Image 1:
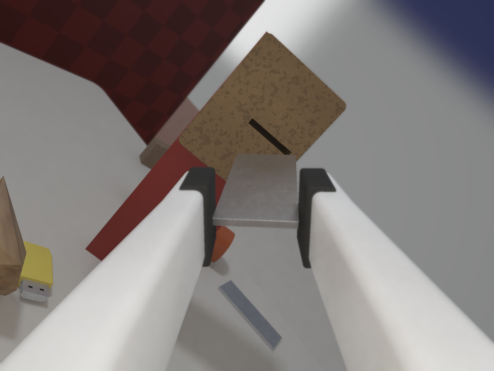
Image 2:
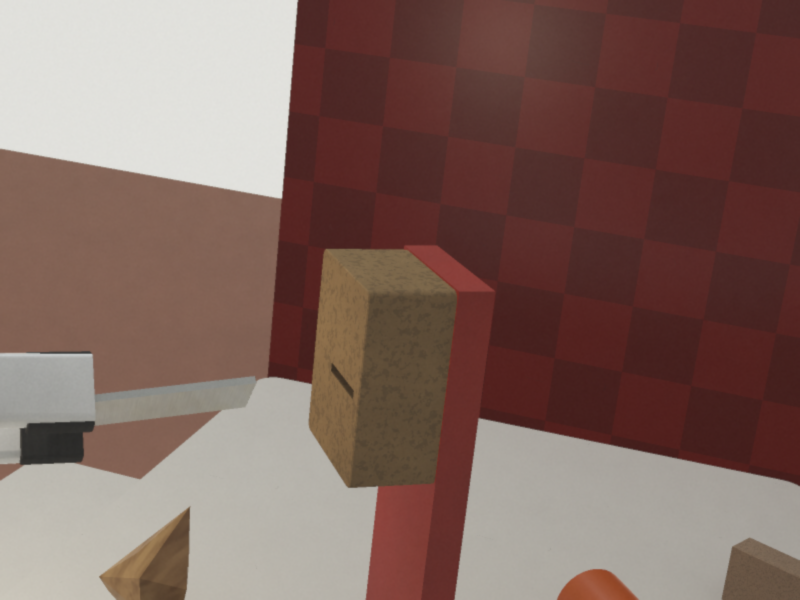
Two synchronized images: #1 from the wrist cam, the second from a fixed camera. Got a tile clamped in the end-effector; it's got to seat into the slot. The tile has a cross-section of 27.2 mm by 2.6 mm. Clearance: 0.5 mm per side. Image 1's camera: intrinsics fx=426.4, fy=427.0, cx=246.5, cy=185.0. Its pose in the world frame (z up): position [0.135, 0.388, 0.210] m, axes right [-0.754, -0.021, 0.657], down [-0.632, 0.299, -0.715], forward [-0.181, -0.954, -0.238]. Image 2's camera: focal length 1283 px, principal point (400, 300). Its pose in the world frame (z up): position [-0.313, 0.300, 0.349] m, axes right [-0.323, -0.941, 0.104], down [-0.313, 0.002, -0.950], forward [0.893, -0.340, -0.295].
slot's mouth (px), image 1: (270, 137)
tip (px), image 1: (266, 156)
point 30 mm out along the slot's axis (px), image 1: (271, 149)
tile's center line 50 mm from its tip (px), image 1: (259, 199)
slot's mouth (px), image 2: (342, 380)
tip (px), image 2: (250, 392)
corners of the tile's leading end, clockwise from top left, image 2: (255, 376), (256, 383), (245, 407), (244, 400)
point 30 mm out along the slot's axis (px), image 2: (261, 382)
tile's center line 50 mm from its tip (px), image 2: (107, 409)
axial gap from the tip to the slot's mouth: 33.5 mm
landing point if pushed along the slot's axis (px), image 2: (340, 389)
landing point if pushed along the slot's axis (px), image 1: (264, 142)
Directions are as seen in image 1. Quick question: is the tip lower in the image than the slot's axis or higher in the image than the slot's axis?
lower
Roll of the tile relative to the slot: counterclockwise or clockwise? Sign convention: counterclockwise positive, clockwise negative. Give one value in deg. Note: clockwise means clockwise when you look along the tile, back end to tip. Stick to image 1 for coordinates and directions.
41
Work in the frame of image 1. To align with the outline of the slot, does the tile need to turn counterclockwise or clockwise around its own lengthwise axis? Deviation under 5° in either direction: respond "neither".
clockwise
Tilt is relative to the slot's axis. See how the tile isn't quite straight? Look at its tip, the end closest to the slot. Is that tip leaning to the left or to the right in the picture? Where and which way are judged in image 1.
Right
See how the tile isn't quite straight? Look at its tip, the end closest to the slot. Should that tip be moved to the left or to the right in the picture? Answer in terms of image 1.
Left
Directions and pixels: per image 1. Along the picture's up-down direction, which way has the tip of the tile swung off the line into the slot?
Upward
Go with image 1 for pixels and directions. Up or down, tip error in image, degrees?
Up 4°
